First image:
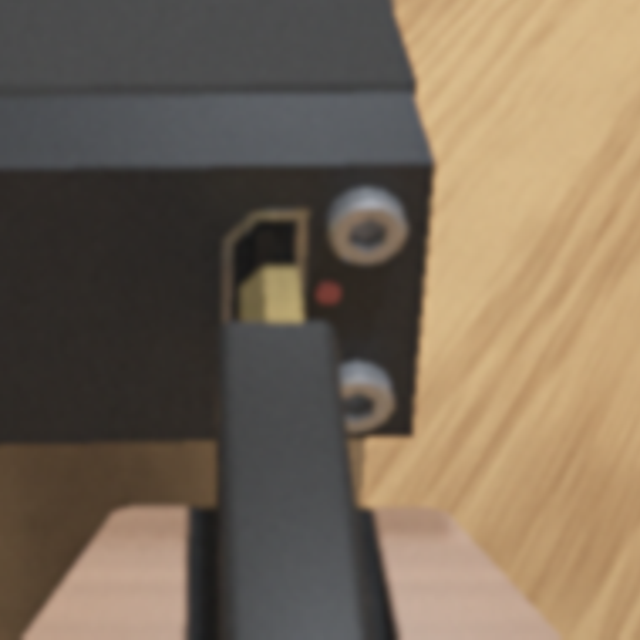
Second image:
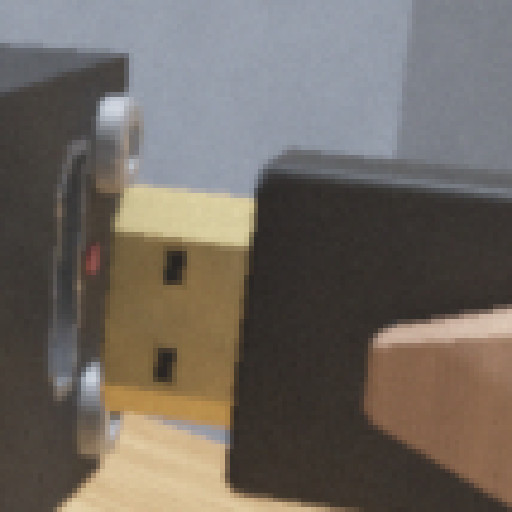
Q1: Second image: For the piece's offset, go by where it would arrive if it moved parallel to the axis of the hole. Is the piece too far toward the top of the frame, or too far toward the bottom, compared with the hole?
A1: Too far toward the bottom
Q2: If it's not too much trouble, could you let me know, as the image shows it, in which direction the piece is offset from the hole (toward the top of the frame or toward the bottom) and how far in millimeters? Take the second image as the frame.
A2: Toward the bottom of the frame, 1.5 mm
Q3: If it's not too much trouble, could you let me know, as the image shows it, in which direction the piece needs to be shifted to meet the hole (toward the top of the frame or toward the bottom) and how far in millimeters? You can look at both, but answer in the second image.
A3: Toward the top of the frame, 1.5 mm
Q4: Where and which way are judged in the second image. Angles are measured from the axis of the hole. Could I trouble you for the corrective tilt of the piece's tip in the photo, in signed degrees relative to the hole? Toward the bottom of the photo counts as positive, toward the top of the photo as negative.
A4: +1.8°
